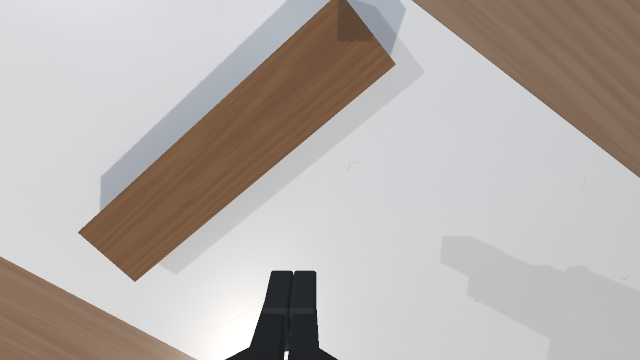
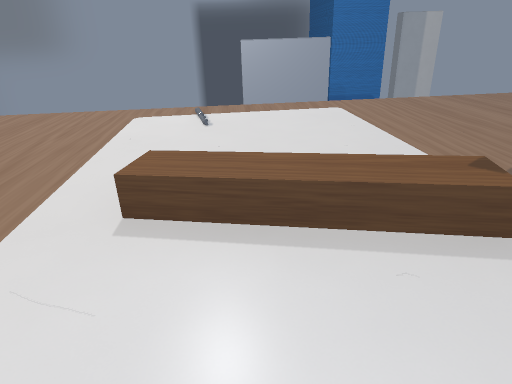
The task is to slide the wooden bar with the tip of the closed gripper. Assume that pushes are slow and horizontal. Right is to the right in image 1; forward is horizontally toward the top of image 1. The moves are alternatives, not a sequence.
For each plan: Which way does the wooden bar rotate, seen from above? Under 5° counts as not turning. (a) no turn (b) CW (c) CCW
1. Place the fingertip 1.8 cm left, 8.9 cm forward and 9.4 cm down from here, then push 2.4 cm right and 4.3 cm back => b
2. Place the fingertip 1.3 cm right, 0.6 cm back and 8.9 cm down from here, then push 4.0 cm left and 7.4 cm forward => c
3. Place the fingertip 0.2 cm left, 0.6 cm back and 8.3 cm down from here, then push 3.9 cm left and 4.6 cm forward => c
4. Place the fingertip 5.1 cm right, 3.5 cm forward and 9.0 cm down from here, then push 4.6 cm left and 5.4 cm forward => c
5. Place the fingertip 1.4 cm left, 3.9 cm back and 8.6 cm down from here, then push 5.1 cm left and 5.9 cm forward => b
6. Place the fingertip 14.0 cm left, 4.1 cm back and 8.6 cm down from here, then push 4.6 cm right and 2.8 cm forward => a
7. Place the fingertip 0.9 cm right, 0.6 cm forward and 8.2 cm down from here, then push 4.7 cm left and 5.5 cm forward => c
